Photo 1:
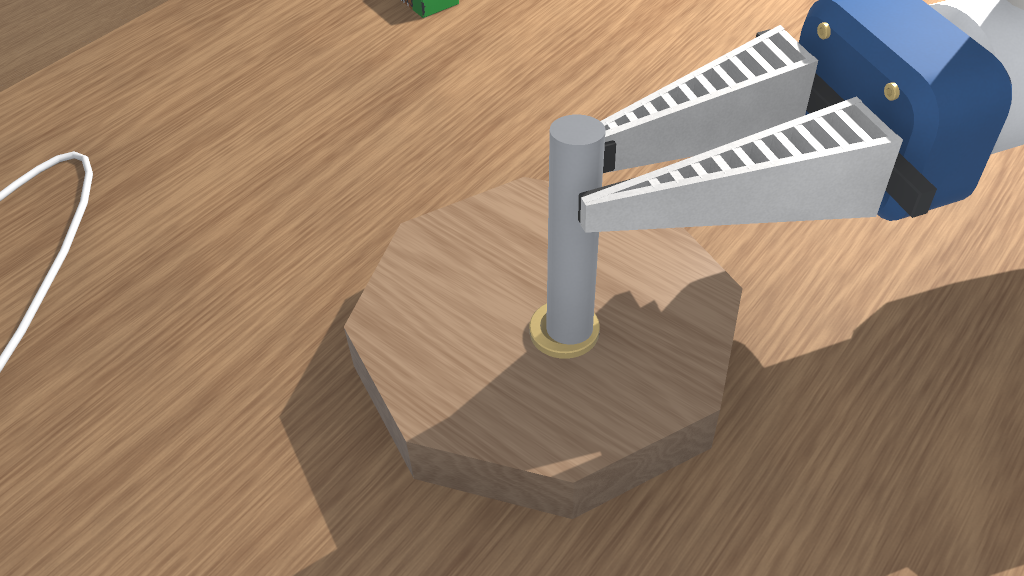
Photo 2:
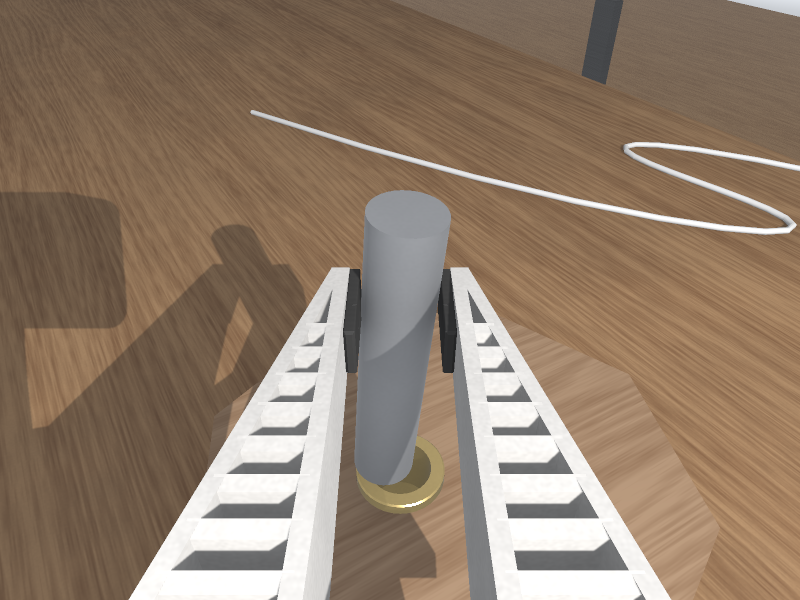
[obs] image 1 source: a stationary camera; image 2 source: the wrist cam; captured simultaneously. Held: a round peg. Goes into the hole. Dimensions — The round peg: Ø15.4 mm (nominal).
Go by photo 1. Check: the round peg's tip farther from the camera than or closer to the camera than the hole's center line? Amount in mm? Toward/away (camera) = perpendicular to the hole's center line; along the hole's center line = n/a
Closer, 4.0 mm
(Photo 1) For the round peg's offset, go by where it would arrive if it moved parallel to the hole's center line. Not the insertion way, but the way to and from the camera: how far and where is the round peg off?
4.0 mm too close to the camera
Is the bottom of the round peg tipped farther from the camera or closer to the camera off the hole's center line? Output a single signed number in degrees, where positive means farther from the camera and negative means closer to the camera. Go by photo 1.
-5
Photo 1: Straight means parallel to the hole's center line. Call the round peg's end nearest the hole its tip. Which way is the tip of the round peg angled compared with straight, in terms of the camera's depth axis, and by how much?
Toward the camera, 5°
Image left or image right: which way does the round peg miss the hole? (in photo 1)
Image right
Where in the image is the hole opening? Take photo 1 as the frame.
x=564, y=325
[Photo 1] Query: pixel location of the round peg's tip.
x=569, y=327
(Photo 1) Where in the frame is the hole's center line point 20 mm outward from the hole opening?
x=564, y=284
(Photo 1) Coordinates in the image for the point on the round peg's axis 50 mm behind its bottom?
x=574, y=207
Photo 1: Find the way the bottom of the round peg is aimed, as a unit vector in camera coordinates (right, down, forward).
[0.01, 0.74, 0.68]
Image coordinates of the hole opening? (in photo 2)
x=400, y=466
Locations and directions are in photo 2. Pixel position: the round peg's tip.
x=383, y=459
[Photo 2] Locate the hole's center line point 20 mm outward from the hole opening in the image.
x=400, y=417
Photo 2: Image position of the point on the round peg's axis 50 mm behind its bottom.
x=397, y=322
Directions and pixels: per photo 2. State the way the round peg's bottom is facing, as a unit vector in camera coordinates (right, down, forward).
[-0.07, 0.74, 0.66]
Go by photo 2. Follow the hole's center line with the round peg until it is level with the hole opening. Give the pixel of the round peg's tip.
x=383, y=466
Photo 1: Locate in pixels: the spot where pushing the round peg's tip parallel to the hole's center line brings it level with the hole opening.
x=569, y=334
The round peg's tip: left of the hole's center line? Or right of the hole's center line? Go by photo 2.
Left
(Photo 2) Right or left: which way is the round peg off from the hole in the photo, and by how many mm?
Left, 4.4 mm
